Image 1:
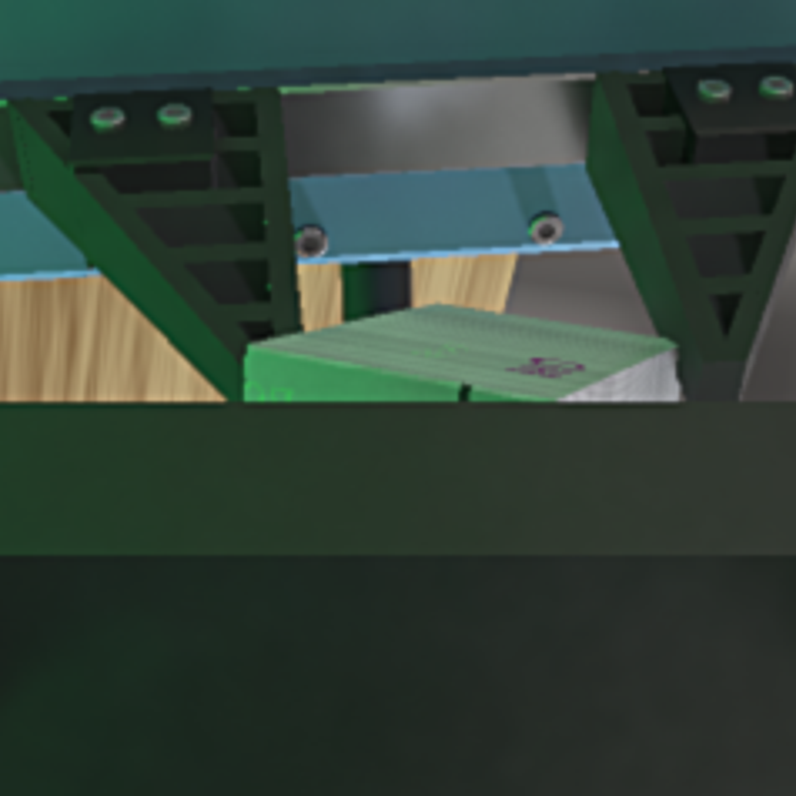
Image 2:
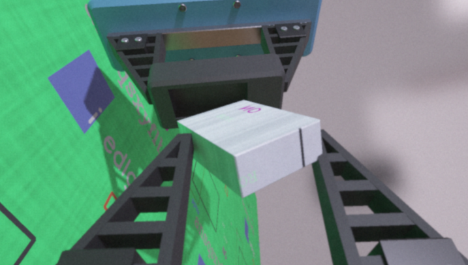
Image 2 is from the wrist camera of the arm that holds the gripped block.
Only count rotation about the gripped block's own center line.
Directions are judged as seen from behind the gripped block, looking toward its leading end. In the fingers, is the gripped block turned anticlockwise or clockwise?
anticlockwise
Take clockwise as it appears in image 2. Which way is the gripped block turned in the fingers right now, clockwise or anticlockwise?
anticlockwise
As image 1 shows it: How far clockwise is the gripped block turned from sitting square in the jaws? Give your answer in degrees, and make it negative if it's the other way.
9
